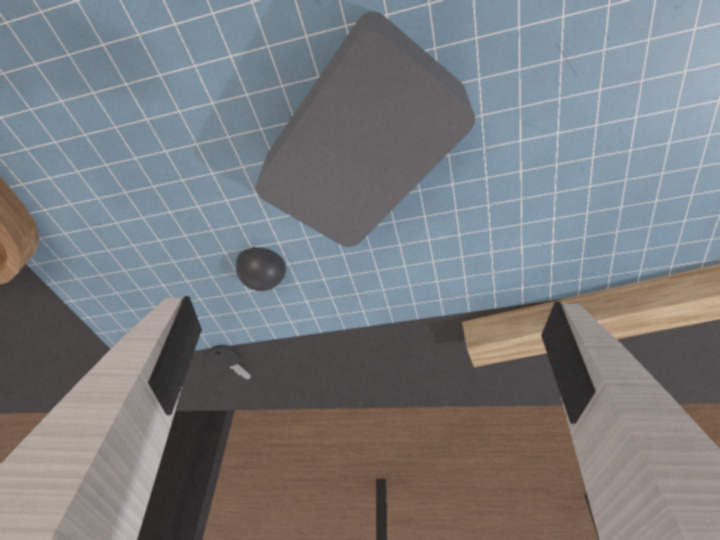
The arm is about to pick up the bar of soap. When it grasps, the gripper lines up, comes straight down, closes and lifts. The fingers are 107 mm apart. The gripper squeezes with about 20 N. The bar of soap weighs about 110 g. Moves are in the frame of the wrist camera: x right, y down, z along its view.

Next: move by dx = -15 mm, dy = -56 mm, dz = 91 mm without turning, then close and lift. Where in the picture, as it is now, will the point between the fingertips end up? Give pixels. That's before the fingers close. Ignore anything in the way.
[337, 187]

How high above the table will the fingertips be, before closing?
8 mm

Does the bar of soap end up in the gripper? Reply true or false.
true
